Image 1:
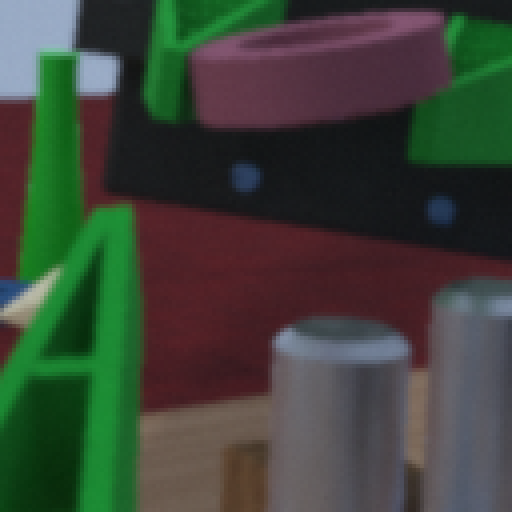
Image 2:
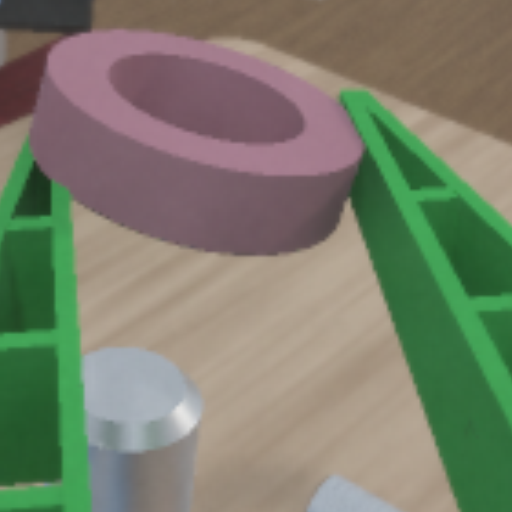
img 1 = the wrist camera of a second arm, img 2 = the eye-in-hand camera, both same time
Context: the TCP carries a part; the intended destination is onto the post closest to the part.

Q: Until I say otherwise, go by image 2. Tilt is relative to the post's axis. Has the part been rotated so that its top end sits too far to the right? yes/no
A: yes
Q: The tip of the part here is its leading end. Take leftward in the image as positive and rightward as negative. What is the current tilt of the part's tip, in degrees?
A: 9.8°
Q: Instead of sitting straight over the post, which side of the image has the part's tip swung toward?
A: Left
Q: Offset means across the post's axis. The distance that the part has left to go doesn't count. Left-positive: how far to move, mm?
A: 4.0 mm
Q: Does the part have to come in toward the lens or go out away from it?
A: out
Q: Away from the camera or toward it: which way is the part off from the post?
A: toward
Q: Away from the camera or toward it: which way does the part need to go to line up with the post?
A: away
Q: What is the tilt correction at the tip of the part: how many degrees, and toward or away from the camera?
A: 5.0° away from the camera
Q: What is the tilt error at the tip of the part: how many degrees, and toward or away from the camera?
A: 5.0° toward the camera
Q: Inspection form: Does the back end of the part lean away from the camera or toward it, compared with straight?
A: The back end leans 5.0° away from the camera.
